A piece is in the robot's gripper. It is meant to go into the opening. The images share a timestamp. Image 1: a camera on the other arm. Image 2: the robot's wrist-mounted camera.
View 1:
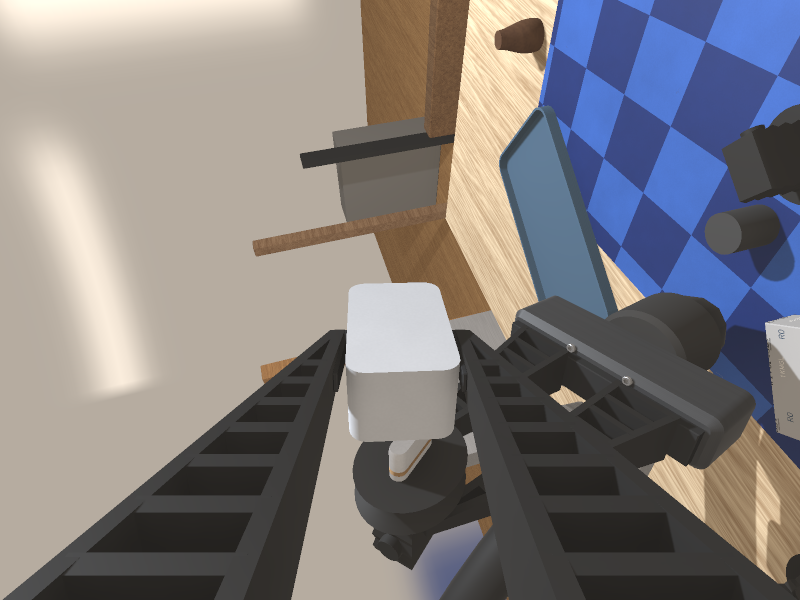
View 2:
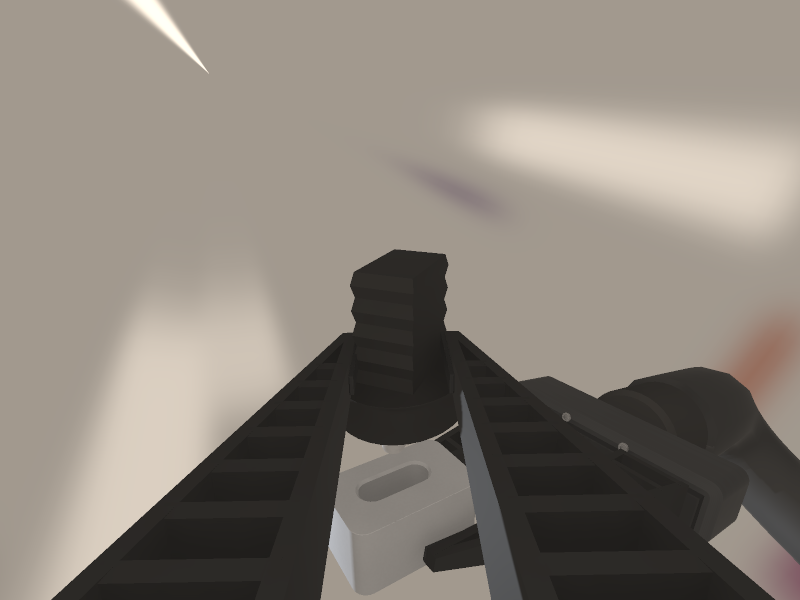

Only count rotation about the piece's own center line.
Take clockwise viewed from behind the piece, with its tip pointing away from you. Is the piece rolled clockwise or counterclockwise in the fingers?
Clockwise
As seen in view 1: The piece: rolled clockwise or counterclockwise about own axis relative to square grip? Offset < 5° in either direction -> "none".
Counterclockwise
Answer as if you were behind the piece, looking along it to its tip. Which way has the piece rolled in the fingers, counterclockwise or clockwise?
Clockwise
